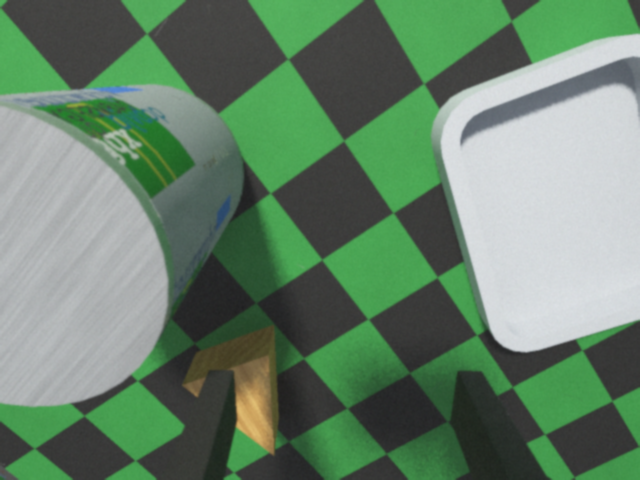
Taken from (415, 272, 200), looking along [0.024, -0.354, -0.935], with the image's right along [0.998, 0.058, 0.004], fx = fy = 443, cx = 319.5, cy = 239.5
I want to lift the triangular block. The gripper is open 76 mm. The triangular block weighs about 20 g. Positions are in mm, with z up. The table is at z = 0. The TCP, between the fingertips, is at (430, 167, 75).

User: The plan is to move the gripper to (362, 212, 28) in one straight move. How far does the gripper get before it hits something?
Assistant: About 25 mm
